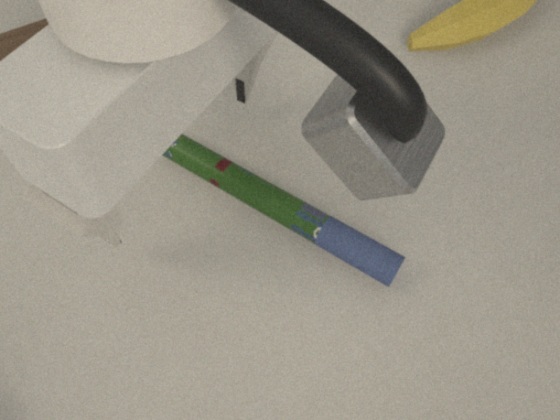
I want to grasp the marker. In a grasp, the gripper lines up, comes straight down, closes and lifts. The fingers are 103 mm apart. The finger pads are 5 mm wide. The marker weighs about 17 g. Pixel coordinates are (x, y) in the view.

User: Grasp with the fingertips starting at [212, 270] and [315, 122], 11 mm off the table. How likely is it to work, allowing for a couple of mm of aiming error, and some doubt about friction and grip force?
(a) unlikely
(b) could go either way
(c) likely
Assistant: b
